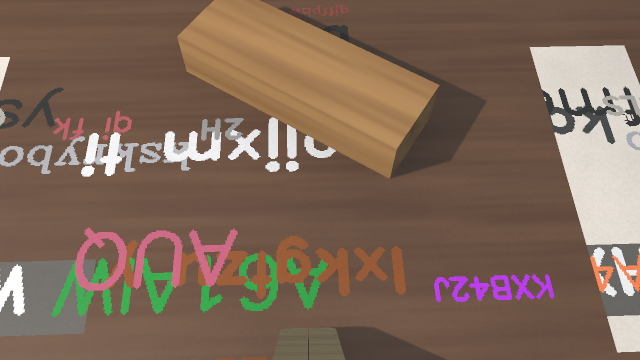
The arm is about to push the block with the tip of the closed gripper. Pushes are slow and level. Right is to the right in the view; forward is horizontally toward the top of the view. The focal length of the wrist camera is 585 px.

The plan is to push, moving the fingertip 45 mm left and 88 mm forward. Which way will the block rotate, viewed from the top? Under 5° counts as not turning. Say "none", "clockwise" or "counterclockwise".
none

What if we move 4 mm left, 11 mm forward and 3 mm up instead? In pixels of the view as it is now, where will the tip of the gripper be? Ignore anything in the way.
(292, 285)

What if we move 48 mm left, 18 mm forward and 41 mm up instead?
(29, 174)

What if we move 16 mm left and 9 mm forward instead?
(236, 301)
